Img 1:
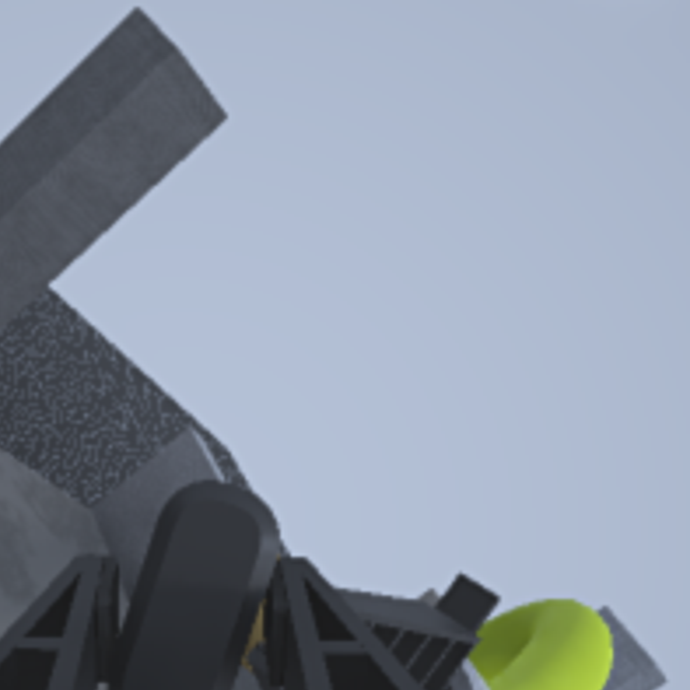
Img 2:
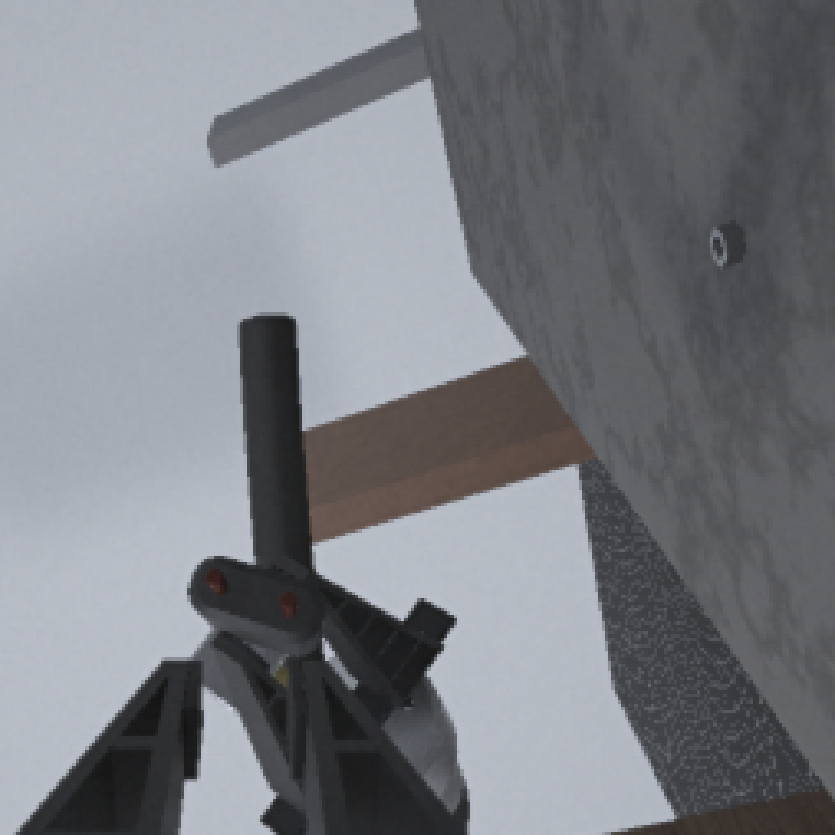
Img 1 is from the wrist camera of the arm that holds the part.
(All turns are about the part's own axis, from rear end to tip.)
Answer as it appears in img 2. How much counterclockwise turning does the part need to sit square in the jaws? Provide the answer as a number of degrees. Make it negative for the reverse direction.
-18
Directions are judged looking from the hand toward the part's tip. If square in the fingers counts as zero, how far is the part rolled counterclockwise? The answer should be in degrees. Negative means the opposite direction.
-18
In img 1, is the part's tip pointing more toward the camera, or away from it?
Away
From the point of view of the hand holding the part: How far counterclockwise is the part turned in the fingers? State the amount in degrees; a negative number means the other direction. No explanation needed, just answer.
-18
